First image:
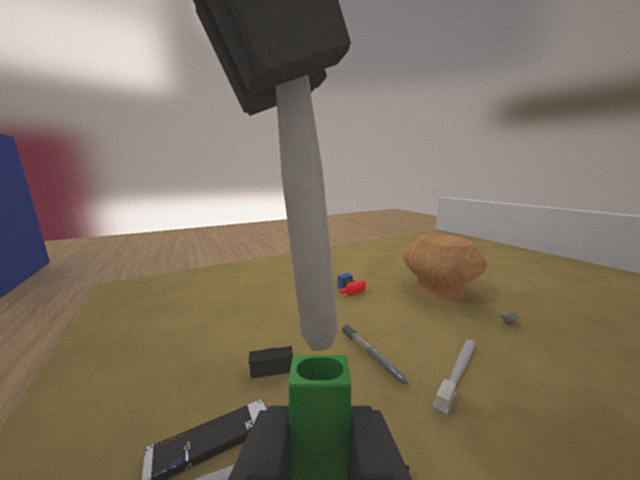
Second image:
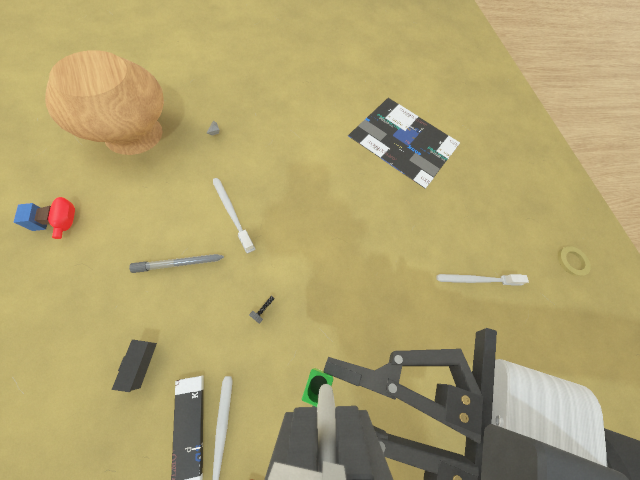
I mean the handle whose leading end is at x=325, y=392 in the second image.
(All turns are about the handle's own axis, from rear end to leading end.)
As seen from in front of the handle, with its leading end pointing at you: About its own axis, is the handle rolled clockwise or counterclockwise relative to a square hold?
counterclockwise
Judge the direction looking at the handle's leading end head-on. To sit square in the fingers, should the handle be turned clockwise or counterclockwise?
clockwise
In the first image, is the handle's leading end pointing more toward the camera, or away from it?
away
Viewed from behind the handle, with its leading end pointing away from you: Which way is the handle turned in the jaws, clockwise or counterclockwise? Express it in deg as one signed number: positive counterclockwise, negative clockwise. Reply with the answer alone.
-11.7
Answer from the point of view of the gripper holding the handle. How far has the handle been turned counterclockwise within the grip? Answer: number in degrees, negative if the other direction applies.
-11.7
